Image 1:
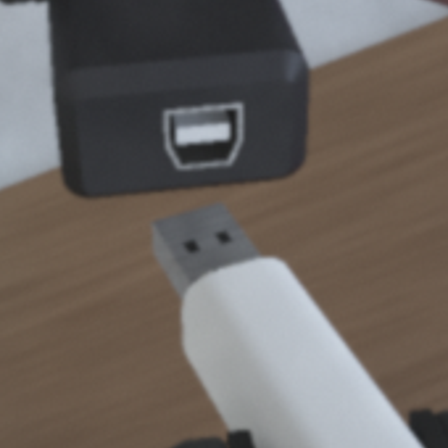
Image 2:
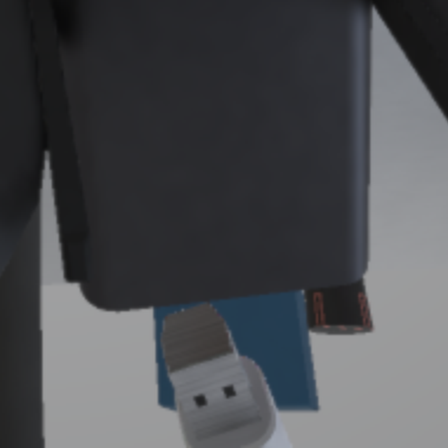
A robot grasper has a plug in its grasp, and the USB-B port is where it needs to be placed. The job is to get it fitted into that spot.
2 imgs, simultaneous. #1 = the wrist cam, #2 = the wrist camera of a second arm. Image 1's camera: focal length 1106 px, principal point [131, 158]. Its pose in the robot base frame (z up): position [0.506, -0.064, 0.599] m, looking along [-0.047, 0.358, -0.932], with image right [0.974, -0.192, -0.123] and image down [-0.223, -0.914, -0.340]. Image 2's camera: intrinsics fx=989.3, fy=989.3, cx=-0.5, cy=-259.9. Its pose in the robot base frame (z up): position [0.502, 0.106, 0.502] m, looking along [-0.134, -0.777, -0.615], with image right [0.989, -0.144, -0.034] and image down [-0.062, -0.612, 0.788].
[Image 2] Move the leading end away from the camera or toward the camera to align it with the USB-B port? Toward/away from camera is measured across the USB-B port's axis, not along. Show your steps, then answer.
Image 2: leading end at [193, 334], USB-B port at [228, 242]
Image 1: leading end at [187, 236], USB-B port at [204, 137]
Let g be the gap along the axis, d the offset away from image 2's camera, and s the offset to the right in image 2
s ≈ -4.5 mm
In image 2 it looks 9.9 mm out along the axis: 0.71 g - 0.7 d - 0.02 s = 9.9
In image 1 it looks 9.9 mm out along the axis: 0.57 g + 0.82 d - 0.01 s = 9.9
Solving: g = 15.2 mm, d = 1.4 mm
Answer: toward
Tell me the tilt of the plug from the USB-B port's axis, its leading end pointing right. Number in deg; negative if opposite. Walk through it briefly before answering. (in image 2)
Leading end at [193, 334]
10 mm back along its center line: [217, 392]
If it were straight, that would be at [196, 397]
The difference has a component of 21.4 px right
At about 8.46 px/mm, that's 21.4 / 8.46 = 2.5 mm
Its back end leans asin(2.5 / 10) = 14° that way, so its leading end points left
Answer: -14
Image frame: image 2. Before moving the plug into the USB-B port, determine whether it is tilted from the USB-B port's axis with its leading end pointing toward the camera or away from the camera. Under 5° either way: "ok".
ok
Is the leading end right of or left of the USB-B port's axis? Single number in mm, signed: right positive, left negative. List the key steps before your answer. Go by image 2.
Leading end at [193, 334], USB-B port at [228, 242]
Gap along the axis ≈ 15.2 mm
Pushed straight in, it lands at [187, 230]
Its miss has a component of 40.7 px left
Scale that way ≈ 9.11 px/mm
Offset = 40.7 / 9.11 = 4.5 mm
Answer: -4.5
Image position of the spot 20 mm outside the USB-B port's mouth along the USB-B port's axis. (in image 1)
[231, 244]
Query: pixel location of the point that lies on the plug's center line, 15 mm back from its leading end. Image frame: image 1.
[246, 327]
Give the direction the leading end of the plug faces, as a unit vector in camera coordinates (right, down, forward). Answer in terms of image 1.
[-0.35, -0.53, 0.77]
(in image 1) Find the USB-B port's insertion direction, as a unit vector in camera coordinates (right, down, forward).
[-0.09, -0.57, 0.82]
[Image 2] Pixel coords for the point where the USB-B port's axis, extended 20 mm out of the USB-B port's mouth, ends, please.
[233, 378]
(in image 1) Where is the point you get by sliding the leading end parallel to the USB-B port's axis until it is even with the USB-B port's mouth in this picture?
[170, 156]
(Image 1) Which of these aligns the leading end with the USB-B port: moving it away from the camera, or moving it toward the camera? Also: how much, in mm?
toward, 1.6 mm
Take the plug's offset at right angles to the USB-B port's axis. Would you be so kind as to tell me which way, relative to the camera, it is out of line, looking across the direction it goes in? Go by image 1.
Away from the camera
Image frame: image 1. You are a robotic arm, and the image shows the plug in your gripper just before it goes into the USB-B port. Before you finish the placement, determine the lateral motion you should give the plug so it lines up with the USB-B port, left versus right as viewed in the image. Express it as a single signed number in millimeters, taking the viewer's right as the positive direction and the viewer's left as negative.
+4.4 mm
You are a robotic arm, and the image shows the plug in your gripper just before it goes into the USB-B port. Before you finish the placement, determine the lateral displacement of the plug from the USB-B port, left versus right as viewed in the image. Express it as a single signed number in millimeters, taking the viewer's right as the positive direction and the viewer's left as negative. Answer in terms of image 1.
-4.4 mm
